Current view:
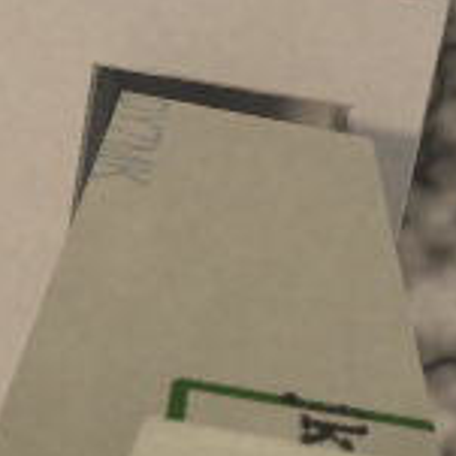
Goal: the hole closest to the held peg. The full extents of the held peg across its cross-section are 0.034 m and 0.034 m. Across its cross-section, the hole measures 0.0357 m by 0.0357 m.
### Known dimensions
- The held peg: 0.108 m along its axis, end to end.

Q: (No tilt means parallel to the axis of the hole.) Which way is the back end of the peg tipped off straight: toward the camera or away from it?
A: The back end is tipped away from the camera.
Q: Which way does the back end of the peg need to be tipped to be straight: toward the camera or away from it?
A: The back end needs to be tipped toward the camera.
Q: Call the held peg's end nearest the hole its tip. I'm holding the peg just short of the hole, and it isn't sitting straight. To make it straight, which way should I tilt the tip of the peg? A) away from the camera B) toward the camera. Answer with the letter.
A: A
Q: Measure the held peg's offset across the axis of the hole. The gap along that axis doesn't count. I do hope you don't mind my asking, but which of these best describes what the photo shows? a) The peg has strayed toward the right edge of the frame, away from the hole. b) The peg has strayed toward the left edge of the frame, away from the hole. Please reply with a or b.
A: a
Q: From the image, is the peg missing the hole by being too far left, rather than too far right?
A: No
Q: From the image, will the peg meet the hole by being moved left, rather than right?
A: Yes
